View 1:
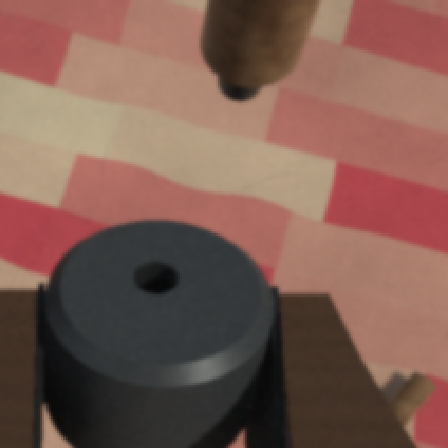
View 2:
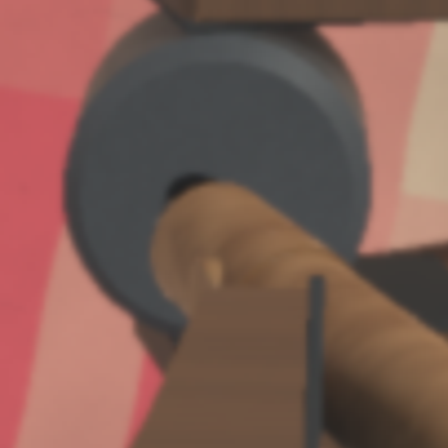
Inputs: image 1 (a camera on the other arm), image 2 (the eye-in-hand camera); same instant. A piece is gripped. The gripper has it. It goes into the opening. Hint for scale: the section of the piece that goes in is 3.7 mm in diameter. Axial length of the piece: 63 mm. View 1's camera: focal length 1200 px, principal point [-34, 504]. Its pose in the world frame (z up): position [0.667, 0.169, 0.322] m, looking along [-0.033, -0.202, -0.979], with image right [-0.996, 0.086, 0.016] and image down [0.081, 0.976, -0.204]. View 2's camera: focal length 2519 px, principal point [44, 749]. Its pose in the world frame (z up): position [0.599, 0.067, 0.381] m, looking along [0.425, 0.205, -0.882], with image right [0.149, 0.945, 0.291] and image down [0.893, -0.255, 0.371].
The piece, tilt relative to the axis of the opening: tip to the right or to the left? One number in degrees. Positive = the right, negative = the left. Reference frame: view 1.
-3
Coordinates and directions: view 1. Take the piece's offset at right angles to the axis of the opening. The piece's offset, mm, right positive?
4.9 mm
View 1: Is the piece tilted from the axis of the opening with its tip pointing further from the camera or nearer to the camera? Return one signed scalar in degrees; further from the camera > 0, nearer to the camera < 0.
21
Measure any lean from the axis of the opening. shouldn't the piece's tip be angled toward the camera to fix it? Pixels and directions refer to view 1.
yes
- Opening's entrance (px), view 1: [155, 277]
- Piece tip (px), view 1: [239, 82]
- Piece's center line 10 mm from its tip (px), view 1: [261, 7]
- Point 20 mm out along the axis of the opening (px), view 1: [176, 110]
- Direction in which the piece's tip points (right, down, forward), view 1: [0.06, 0.22, 0.97]
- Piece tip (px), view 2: [184, 224]
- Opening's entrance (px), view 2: [194, 203]
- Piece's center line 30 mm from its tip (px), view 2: [366, 374]
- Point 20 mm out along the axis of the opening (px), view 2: [184, 287]
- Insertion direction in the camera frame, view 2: [0.08, -0.46, 0.88]
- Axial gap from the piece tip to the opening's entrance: 22.8 mm
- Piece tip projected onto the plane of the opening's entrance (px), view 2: [195, 135]
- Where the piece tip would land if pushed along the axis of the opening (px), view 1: [206, 277]
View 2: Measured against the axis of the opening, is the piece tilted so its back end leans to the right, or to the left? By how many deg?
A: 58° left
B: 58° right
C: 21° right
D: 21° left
C
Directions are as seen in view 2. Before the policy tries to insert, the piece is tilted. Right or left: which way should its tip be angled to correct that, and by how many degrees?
Right, 21 degrees
